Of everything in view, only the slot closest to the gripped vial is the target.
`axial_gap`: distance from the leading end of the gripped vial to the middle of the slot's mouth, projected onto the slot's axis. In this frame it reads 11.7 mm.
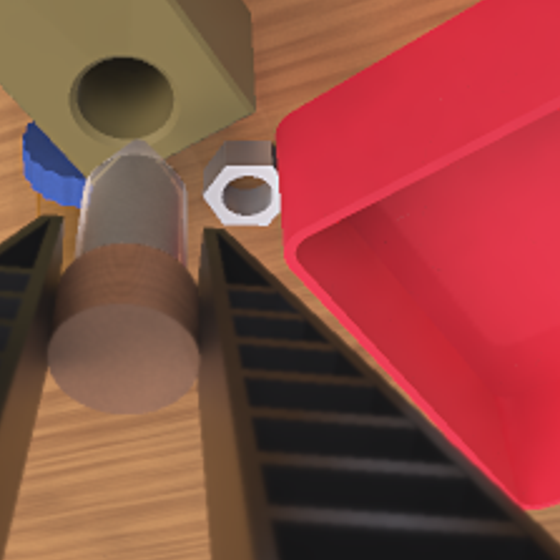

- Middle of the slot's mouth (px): (124, 103)
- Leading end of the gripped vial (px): (138, 150)
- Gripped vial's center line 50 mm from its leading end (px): (126, 323)
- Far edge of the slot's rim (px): (121, 143)
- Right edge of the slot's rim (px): (173, 108)
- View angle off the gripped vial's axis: 31°
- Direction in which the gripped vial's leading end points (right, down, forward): [0.02, -0.67, 0.74]
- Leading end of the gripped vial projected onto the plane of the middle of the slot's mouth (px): (141, 113)
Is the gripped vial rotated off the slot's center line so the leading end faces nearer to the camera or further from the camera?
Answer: Further
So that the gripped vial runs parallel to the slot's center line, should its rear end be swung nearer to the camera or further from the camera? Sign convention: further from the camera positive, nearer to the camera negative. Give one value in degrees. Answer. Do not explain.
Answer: +6
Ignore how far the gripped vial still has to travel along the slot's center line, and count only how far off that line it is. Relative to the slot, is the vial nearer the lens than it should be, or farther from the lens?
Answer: Farther
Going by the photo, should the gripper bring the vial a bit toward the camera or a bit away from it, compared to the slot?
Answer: A bit toward the camera, 1.8 mm.
